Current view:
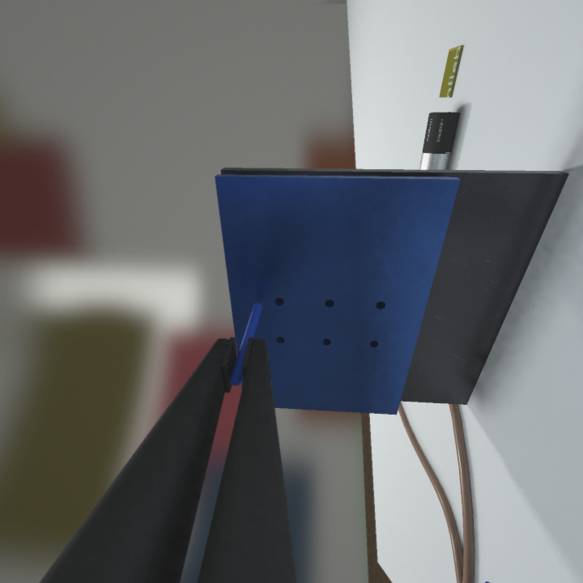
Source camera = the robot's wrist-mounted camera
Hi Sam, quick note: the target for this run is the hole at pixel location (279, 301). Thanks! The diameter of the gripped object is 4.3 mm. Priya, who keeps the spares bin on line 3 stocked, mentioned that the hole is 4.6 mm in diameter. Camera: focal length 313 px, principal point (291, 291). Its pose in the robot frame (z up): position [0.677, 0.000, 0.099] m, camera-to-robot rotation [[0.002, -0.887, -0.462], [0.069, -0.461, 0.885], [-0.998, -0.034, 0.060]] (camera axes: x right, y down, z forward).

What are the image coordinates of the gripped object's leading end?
(258, 305)
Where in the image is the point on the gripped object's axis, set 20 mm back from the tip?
(248, 337)
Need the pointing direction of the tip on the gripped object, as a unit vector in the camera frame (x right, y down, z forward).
[0.14, -0.67, 0.73]
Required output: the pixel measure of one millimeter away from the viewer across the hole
1.6
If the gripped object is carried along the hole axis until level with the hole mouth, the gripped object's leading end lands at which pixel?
(259, 300)
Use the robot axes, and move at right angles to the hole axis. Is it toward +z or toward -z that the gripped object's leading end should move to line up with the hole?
-z
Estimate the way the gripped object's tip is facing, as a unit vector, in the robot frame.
[0.26, 0.96, -0.08]
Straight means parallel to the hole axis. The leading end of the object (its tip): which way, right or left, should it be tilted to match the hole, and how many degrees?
Left, 2°
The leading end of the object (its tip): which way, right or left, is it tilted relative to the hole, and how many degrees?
Right, 2°
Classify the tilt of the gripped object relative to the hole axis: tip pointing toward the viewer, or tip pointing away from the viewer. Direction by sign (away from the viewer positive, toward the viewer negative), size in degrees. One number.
-12
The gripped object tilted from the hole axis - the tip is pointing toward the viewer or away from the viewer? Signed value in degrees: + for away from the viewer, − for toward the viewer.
-12
